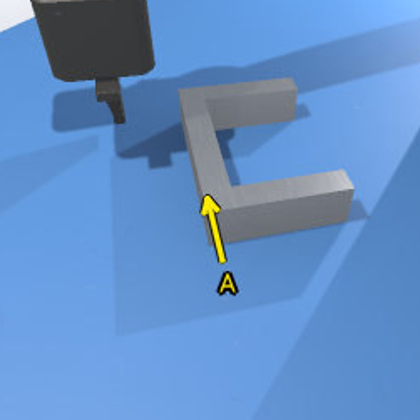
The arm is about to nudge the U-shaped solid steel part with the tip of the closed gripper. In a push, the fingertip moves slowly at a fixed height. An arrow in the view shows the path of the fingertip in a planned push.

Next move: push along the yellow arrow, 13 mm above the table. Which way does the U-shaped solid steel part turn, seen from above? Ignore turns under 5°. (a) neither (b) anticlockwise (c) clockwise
c
